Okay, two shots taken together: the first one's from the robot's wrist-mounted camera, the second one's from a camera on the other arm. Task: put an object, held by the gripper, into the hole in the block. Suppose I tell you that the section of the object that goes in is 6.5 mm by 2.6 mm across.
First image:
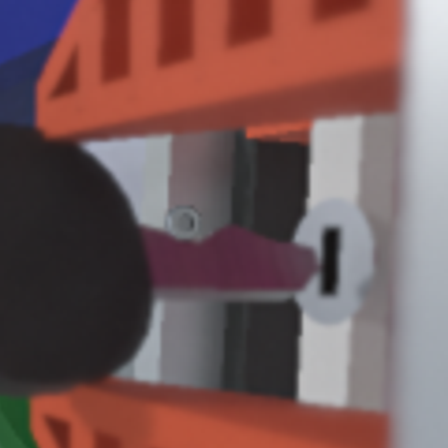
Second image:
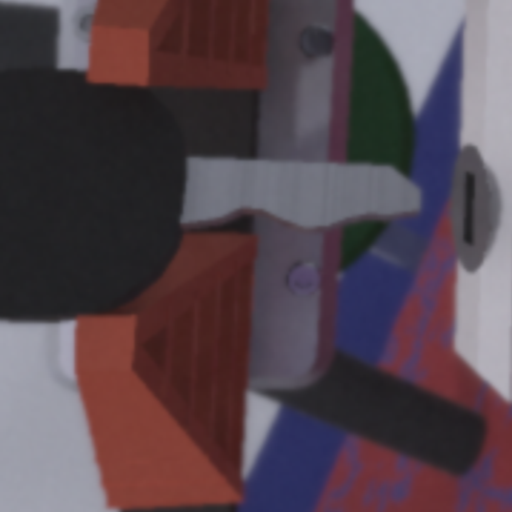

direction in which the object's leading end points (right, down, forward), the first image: [0.85, 0.00, 0.52]
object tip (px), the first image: [308, 262]
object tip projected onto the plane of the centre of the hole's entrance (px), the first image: [345, 264]
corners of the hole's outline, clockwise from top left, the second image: [465, 171], [475, 174], [473, 246], [463, 241]

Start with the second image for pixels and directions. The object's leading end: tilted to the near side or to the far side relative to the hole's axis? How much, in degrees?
9° to the near side

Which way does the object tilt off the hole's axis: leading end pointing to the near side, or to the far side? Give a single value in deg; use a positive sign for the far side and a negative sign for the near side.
-9

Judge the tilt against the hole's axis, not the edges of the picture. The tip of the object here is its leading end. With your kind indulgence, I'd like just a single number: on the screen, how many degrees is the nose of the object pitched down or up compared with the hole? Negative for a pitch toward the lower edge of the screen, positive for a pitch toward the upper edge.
-3°

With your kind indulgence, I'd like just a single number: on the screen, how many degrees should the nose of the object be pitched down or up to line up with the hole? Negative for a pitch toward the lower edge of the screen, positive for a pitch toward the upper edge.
+3°

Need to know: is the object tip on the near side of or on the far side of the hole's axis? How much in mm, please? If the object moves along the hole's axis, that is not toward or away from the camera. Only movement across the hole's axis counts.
2 mm to the far side

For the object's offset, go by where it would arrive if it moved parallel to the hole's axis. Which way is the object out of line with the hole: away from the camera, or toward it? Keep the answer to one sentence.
It is out of line away from the camera.

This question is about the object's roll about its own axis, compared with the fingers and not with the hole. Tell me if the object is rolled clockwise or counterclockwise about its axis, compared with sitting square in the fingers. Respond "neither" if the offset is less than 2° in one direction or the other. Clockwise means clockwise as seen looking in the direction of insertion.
counterclockwise
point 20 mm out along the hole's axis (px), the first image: [150, 250]
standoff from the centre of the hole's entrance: 4 mm
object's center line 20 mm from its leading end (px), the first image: [140, 259]
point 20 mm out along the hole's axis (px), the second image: [248, 214]
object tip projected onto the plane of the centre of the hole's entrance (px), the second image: [462, 202]

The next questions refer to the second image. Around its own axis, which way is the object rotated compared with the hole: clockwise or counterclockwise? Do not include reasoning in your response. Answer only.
counterclockwise
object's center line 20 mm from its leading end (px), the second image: [196, 196]
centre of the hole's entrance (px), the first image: [330, 261]
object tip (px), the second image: [419, 203]
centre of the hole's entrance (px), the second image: [469, 208]

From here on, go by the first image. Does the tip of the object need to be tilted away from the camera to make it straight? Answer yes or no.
no
